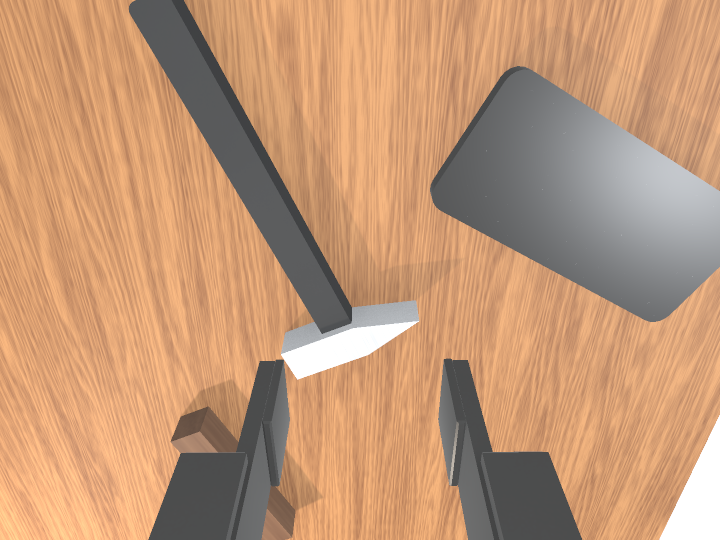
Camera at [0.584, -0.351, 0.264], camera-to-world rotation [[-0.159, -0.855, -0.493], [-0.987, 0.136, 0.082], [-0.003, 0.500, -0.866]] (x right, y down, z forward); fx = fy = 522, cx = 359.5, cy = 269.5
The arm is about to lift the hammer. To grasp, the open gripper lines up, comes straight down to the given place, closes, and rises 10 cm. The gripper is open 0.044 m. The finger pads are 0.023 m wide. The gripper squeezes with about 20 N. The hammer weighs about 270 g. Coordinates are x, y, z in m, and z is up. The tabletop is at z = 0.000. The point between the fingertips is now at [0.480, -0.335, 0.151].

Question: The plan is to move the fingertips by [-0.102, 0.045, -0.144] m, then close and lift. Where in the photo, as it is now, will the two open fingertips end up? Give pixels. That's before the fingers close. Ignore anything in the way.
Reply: [282, 358] and [351, 358]

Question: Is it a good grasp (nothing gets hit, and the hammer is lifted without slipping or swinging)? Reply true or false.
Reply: false
